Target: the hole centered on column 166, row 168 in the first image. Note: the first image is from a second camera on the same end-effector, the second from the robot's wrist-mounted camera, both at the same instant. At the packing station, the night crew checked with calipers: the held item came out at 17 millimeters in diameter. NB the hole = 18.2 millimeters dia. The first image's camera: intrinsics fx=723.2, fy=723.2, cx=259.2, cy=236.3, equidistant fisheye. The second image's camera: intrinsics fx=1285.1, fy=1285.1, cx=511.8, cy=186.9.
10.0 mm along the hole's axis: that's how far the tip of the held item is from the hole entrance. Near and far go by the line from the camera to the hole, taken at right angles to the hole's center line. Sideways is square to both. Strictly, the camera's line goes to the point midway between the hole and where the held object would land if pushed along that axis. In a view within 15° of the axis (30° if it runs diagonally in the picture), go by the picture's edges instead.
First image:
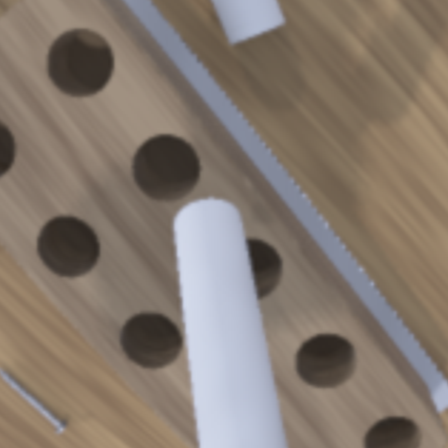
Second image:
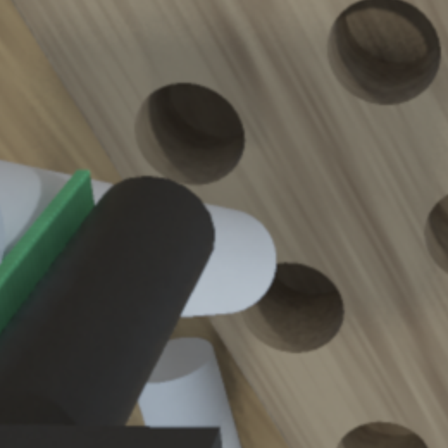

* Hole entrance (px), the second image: x=292, y=308
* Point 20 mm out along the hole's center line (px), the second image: x=270, y=370
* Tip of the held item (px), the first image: x=207, y=223
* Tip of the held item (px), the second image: x=224, y=260
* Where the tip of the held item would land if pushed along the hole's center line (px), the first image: x=210, y=212
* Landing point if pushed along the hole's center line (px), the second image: x=237, y=233
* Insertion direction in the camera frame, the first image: [0.00, -0.31, 0.95]
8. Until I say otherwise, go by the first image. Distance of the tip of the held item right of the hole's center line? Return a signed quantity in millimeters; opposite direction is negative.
+15.1
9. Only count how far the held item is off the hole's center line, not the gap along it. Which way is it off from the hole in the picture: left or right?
Right
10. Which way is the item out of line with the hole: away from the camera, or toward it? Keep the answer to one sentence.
It is out of line away from the camera.
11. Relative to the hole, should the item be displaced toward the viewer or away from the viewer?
Toward the viewer
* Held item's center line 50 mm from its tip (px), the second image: x=109, y=253
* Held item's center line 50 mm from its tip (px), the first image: x=234, y=392
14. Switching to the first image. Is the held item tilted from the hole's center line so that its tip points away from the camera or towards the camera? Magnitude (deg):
Towards, 23 deg
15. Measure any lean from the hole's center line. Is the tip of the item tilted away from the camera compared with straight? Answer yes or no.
no
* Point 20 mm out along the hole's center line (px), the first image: x=155, y=187
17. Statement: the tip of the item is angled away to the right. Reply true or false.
false
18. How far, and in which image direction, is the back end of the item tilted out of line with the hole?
18° to the right
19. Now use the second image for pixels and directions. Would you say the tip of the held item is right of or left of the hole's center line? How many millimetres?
Left, 13.4 mm
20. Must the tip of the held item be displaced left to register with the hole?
No
